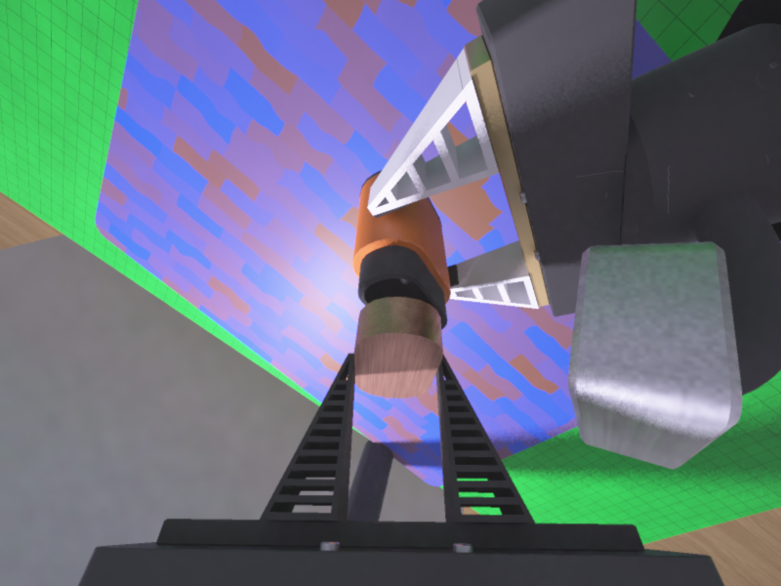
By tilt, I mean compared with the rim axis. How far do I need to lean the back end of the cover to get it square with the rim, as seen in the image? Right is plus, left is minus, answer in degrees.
2°

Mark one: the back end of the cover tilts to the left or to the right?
left

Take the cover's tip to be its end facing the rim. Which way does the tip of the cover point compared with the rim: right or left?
Right

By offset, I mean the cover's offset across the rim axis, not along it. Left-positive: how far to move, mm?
-4.0 mm

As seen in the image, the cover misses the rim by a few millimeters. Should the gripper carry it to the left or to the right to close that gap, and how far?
To the right, 4.0 mm

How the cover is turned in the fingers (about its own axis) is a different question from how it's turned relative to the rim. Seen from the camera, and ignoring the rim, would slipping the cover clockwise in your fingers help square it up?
No

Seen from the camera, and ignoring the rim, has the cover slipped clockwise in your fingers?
Yes

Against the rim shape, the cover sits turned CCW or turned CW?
CW

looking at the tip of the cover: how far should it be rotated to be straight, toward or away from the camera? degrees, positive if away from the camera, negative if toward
-3°

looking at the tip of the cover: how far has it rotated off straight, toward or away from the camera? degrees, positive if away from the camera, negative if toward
+3°

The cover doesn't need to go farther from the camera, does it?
No, it doesn't.

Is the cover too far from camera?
Yes

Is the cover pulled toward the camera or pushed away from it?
pushed
